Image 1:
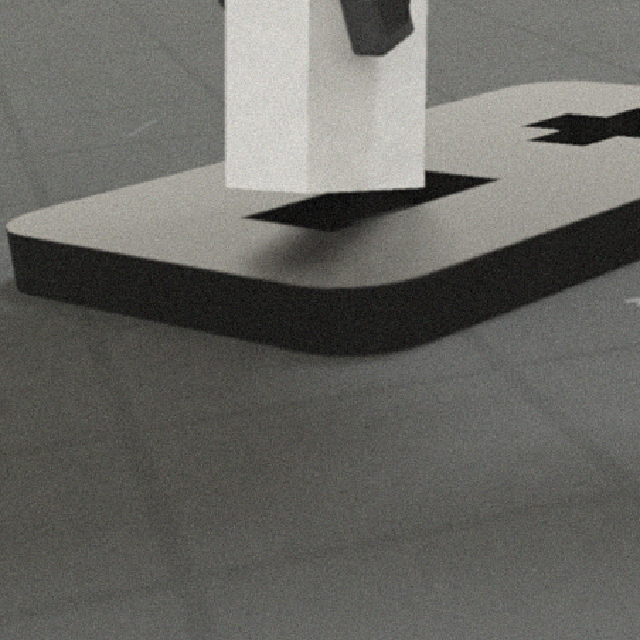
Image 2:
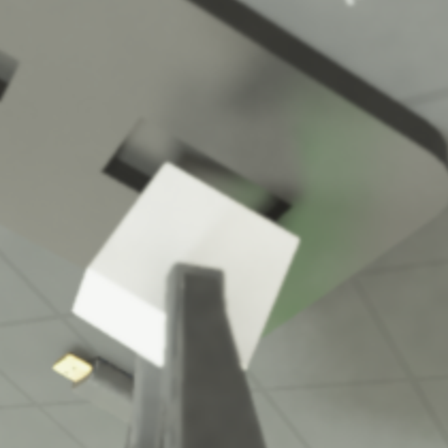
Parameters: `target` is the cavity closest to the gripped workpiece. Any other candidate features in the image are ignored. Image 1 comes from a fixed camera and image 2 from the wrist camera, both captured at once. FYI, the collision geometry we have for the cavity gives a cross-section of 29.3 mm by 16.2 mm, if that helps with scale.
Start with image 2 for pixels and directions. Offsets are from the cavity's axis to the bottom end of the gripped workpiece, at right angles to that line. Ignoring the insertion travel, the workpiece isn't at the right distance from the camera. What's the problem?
It's too far from the camera.
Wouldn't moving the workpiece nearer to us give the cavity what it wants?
Yes
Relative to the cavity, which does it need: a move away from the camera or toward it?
toward
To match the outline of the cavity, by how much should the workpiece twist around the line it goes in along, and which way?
Clockwise, 12.1°.
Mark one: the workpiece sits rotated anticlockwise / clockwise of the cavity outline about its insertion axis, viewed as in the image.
anticlockwise
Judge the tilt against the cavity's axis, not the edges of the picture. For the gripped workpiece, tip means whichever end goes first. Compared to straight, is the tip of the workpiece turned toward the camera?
No
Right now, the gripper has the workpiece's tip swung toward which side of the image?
Right
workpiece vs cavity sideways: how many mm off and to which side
5.6 mm, right
